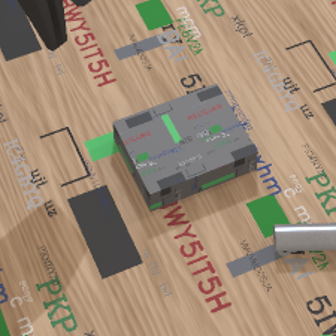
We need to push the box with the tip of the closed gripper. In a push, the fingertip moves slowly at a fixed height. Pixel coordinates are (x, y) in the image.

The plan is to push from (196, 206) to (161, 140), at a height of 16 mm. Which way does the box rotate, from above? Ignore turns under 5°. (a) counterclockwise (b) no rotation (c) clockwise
c
